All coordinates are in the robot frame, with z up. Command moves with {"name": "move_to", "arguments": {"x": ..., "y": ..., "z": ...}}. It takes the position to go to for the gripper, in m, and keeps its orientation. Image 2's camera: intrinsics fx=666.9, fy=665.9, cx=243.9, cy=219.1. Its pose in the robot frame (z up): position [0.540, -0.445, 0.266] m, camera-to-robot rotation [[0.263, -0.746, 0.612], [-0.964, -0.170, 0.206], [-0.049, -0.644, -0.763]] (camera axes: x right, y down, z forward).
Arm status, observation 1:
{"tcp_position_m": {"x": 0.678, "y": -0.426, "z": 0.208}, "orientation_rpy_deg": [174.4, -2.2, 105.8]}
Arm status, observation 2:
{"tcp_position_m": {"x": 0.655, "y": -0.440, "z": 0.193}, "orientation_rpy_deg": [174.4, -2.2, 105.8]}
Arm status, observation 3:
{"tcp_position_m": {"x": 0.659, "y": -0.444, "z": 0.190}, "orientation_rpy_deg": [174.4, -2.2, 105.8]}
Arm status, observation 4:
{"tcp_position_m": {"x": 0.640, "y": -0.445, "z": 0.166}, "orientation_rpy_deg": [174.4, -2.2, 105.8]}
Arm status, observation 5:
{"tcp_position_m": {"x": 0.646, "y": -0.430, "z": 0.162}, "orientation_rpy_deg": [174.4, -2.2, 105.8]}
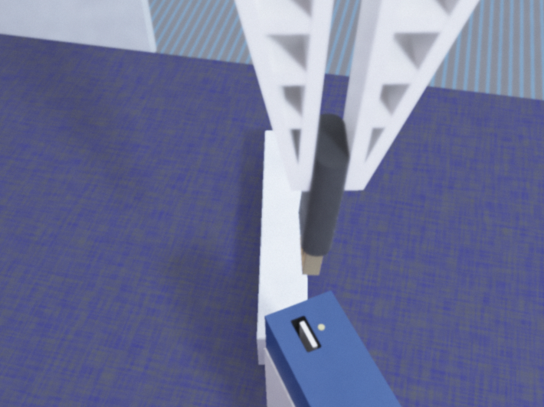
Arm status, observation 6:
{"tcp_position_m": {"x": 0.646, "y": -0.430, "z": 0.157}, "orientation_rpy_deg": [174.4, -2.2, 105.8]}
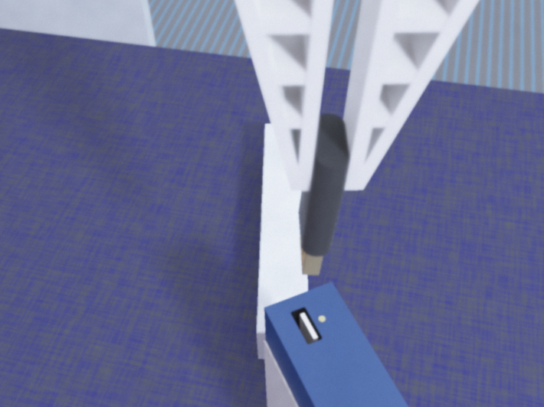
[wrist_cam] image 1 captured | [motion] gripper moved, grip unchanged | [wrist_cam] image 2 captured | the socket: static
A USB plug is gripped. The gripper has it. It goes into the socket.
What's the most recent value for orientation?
[174.4, -2.2, 105.8]
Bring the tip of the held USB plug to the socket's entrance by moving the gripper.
{"name": "move_to", "arguments": {"x": 0.647, "y": -0.430, "z": 0.121}}
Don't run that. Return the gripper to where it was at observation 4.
{"name": "move_to", "arguments": {"x": 0.640, "y": -0.445, "z": 0.166}}
